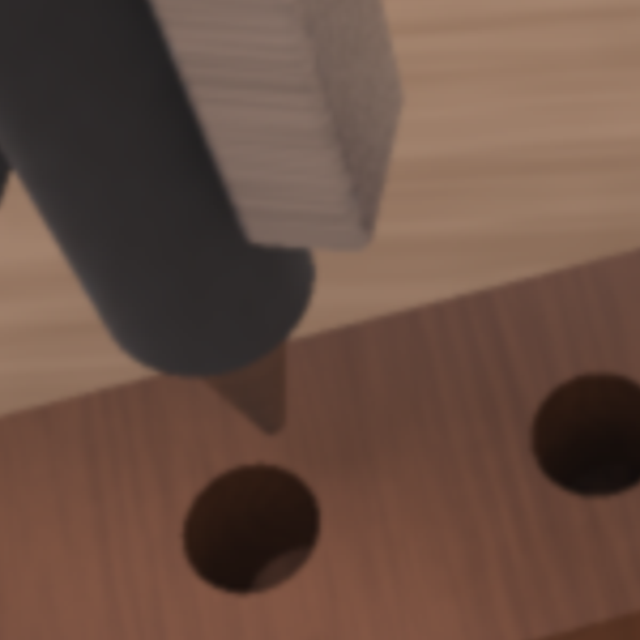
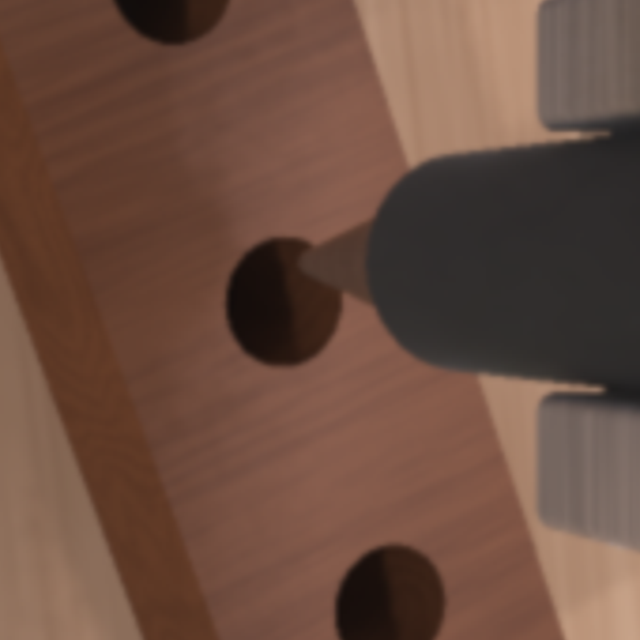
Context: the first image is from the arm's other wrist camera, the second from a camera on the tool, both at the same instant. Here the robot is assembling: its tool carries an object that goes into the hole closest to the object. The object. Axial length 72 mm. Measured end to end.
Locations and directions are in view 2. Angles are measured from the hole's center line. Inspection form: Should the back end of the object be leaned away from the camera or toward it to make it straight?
The back end should be leaned 2° away from the camera.
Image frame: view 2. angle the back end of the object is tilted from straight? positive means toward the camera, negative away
+2°
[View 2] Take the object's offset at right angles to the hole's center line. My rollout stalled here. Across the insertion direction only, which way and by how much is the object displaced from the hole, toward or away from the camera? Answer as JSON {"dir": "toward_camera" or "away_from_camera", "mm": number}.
{"dir": "toward_camera", "mm": 5}
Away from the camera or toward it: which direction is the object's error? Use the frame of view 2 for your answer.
Toward the camera.
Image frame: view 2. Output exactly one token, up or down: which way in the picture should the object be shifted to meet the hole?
down
